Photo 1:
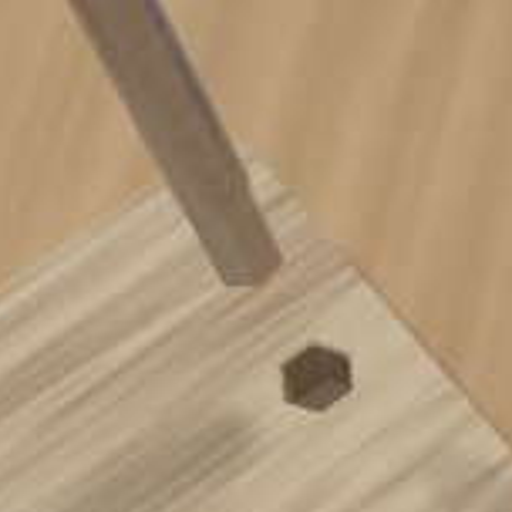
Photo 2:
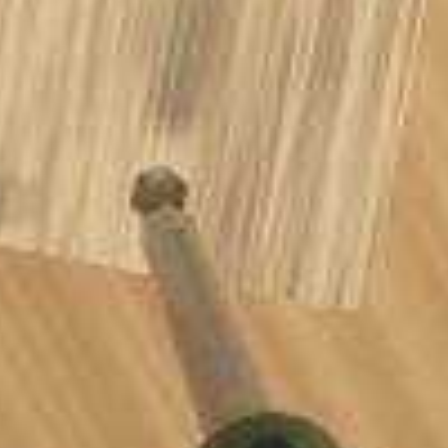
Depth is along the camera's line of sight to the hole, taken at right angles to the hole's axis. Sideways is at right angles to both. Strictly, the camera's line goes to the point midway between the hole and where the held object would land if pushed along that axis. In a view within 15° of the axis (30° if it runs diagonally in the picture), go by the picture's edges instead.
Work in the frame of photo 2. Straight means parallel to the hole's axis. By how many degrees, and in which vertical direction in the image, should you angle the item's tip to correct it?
2.1° down
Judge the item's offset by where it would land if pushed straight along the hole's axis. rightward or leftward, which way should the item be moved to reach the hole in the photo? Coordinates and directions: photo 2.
leftward
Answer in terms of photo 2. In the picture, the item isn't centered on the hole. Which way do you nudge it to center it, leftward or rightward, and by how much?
Leftward, 3 mm
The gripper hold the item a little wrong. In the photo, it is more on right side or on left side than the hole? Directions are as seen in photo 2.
Right side
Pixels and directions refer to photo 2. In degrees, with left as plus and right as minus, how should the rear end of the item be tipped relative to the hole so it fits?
+11.5°
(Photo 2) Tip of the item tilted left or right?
Left
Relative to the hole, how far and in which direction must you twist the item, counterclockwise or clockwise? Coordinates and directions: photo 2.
Twist it 11.2° clockwise.
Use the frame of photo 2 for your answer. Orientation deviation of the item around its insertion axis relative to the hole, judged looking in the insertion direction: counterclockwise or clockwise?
counterclockwise
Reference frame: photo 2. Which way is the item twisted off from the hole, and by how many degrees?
Counterclockwise, 11.2°
